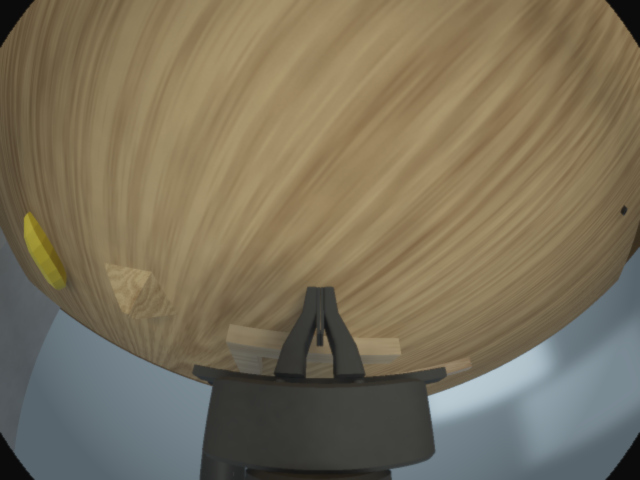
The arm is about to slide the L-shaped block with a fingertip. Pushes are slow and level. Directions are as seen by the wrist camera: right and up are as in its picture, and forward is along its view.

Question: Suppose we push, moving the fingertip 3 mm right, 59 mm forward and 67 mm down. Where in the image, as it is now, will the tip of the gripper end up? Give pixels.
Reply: (323, 348)

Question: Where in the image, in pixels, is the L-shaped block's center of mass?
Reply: (289, 354)

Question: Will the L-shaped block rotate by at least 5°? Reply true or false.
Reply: true
